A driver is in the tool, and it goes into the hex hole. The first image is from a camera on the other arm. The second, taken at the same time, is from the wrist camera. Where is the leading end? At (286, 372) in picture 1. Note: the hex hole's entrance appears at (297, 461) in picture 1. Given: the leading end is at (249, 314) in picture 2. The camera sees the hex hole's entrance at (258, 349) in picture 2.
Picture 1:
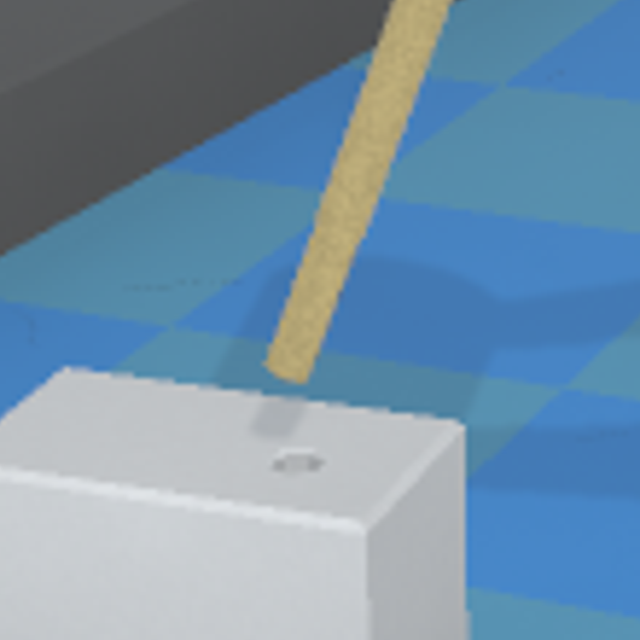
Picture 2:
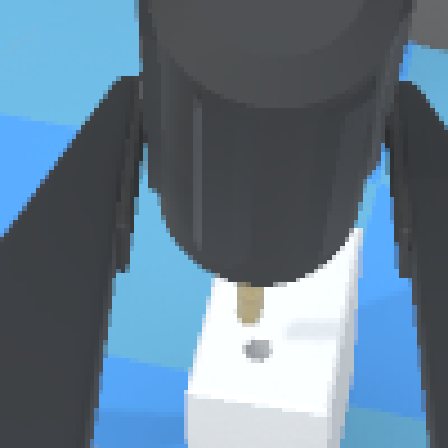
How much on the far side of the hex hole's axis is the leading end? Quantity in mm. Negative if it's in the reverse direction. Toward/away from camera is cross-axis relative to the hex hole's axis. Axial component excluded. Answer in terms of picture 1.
-1.0
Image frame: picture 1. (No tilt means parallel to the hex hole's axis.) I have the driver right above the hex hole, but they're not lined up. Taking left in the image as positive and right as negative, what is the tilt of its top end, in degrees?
-20.1°
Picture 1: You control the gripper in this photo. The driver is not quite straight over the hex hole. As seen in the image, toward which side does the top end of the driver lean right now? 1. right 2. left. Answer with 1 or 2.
1
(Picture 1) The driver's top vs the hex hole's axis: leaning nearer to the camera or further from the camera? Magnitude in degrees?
3.8° nearer
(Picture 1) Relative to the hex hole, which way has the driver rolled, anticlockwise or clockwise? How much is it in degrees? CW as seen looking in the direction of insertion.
Hard to tell from this view: probably between 25.0° clockwise and 15.0° anticlockwise. I'd look again from closer, or from another side.
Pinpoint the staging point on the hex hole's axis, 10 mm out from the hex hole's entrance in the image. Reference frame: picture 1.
(292, 309)
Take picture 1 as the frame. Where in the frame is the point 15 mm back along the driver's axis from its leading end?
(367, 151)
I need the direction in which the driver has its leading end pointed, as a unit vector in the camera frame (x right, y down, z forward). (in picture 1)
[-0.32, 0.81, 0.49]
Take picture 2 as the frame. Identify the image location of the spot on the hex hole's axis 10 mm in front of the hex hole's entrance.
(259, 296)
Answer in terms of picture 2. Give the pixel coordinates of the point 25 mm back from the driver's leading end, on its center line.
(255, 242)
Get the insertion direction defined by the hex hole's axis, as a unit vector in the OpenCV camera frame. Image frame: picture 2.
[0.00, 0.73, 0.68]
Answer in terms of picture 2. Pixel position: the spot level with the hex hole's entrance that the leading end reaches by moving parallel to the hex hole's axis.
(249, 347)
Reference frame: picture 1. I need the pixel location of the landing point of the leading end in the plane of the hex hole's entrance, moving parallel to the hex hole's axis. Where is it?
(290, 468)
